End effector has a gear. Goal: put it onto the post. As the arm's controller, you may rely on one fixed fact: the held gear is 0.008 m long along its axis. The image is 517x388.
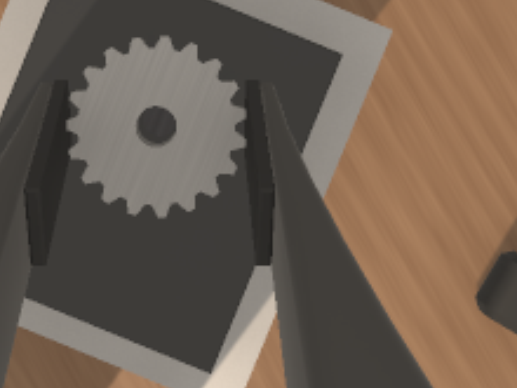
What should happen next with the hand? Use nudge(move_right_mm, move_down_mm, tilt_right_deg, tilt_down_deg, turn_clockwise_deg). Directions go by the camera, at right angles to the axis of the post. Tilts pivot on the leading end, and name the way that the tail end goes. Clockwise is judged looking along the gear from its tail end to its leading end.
nudge(0.0, 0.0, 0, 0, 0)

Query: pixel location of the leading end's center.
(157, 123)

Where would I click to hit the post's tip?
(160, 119)

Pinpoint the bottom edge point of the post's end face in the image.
(160, 136)

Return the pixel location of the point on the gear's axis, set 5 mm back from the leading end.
(156, 125)

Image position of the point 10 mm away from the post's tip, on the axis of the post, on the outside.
(158, 122)

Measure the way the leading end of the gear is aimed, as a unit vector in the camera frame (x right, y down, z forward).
[0.00, -0.01, 1.00]

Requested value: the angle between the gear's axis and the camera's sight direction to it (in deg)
4.0 degrees

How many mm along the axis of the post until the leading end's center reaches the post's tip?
Unclear from nearly end-on: roughly 4 to 24 mm. A look from the side would help.

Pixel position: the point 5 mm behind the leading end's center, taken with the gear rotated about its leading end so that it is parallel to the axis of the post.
(156, 125)

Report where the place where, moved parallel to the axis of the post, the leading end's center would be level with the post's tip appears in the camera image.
(160, 118)

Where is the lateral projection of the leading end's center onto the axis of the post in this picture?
(157, 123)

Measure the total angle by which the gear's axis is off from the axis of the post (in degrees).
0.1 degrees
